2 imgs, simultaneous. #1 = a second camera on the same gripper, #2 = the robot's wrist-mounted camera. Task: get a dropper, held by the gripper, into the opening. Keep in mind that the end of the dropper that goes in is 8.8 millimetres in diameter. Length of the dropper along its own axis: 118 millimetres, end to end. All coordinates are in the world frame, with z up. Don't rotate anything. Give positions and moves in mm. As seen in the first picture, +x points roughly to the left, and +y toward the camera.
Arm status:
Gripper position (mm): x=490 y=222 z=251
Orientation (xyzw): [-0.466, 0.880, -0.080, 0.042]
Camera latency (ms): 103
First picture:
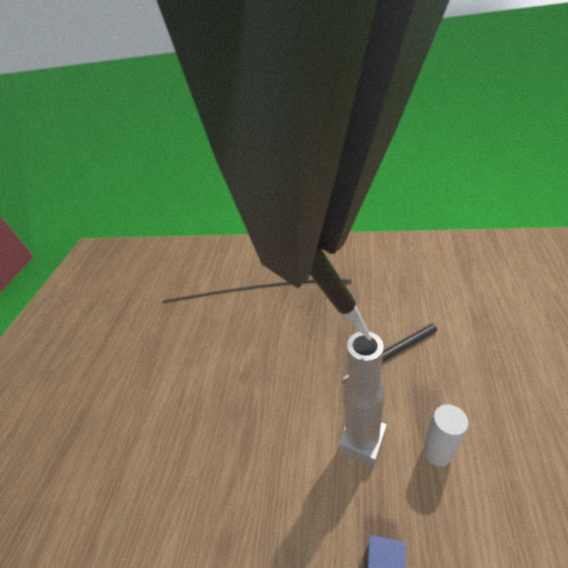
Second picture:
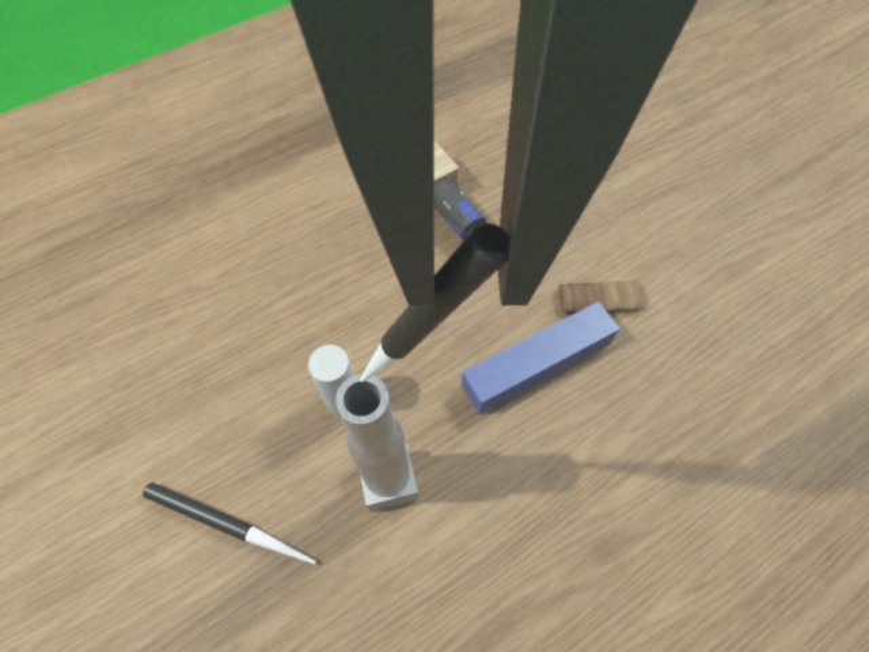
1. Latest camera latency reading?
103 ms
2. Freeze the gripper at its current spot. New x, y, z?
x=490 y=222 z=251
